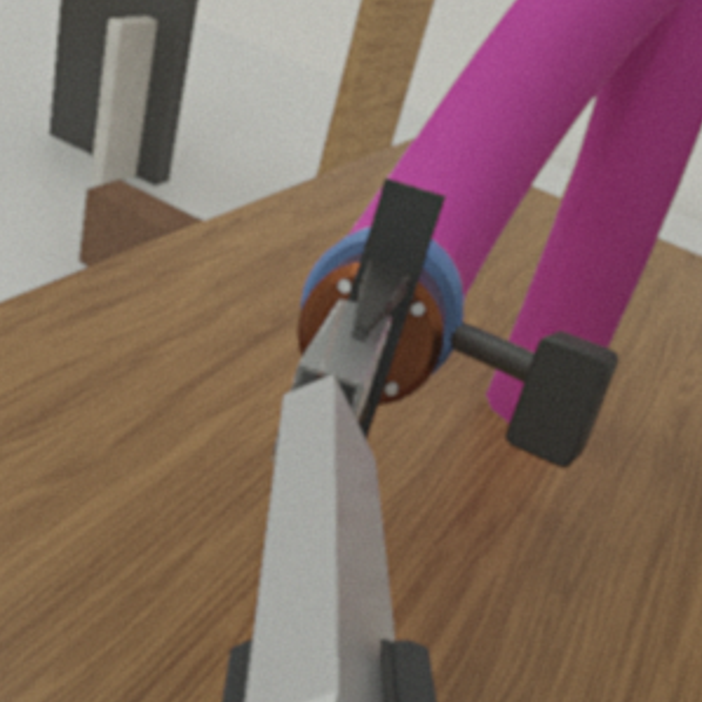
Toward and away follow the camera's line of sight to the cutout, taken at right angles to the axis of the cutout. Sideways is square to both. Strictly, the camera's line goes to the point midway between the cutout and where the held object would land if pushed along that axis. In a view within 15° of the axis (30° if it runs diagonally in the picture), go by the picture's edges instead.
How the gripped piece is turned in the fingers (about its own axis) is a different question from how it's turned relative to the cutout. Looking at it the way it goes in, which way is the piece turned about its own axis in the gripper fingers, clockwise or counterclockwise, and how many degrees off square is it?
24° counterclockwise
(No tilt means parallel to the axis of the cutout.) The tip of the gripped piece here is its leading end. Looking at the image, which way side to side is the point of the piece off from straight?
Left
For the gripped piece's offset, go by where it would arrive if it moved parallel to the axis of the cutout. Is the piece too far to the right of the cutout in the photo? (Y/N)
Y
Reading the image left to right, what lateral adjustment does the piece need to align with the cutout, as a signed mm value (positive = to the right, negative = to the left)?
-3.6 mm
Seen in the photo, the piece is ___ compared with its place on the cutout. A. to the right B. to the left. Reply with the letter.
A
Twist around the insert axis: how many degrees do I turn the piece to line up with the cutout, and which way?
40°, clockwise
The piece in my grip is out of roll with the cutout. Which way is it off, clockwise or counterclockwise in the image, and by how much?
Counterclockwise, by 40°.
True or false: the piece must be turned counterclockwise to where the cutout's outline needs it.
False
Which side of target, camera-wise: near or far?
Near.
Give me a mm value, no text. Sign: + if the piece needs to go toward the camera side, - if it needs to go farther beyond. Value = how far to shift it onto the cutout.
-5.2
